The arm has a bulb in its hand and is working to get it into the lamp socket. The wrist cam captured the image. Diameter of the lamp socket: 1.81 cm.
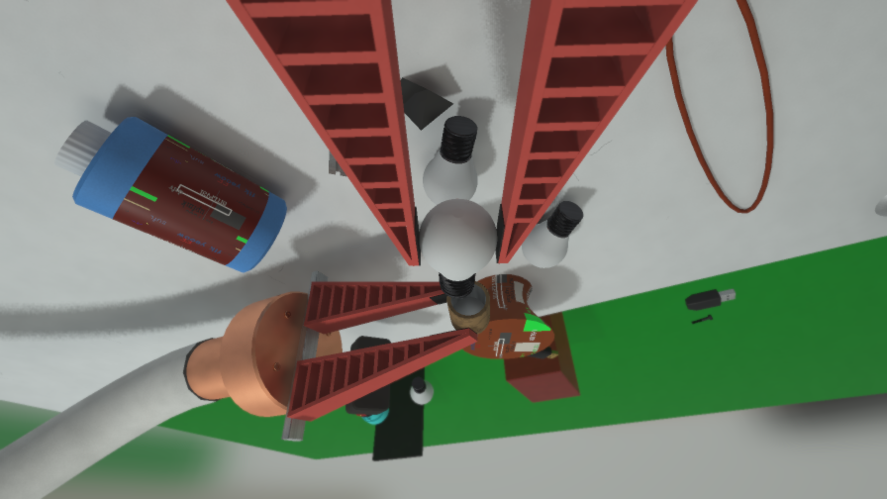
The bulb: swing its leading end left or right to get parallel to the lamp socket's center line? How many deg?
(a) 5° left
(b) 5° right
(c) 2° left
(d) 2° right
b
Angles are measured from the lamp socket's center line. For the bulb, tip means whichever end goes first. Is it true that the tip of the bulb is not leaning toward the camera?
No
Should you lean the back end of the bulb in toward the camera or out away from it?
toward
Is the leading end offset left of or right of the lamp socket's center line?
Left
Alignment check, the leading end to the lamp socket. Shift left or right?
Right
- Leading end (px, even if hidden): (457, 283)
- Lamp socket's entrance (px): (468, 298)
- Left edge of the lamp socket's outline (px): (450, 300)
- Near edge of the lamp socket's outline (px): (470, 315)
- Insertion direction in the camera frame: [0.10, 0.53, 0.84]
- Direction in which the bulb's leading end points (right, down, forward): [0.02, 0.57, 0.82]
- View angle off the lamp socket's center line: 25°
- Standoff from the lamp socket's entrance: 19 mm
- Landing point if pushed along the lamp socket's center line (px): (459, 300)
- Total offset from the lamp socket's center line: 5 mm
